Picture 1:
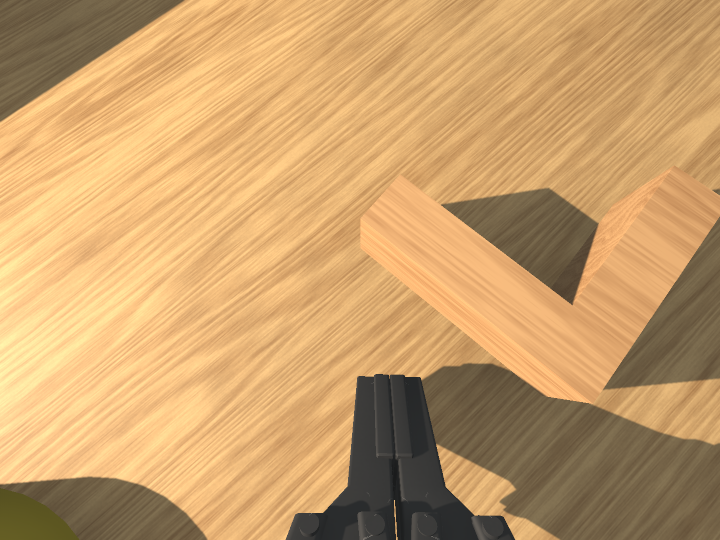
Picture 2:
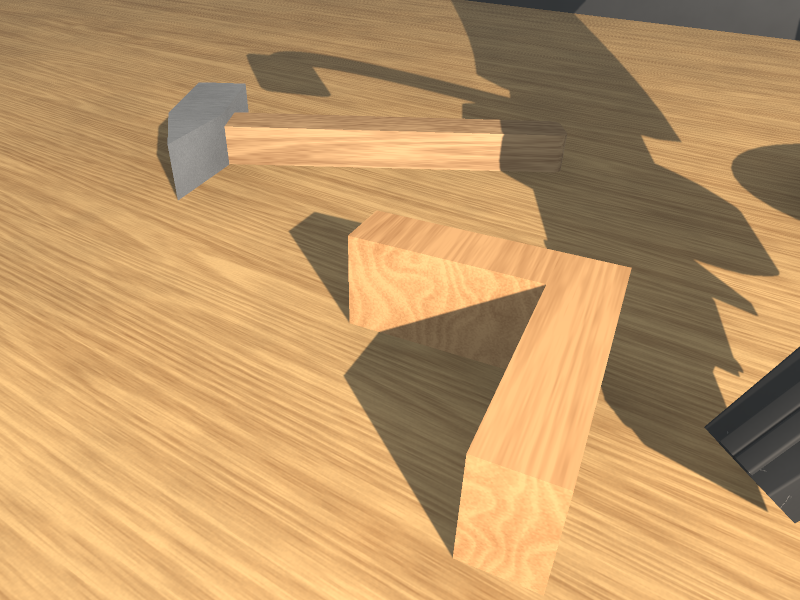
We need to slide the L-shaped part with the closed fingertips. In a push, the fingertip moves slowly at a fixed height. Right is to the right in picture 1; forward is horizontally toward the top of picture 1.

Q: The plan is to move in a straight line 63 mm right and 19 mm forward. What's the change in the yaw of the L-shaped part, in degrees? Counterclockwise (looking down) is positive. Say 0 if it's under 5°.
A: 24

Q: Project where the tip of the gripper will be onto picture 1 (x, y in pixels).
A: (562, 341)

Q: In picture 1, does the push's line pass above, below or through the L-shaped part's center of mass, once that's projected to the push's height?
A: Below it

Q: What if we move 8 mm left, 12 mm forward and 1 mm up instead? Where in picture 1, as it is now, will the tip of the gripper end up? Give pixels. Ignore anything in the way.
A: (364, 359)

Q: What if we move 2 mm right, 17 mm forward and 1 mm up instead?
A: (393, 346)

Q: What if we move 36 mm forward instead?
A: (386, 293)
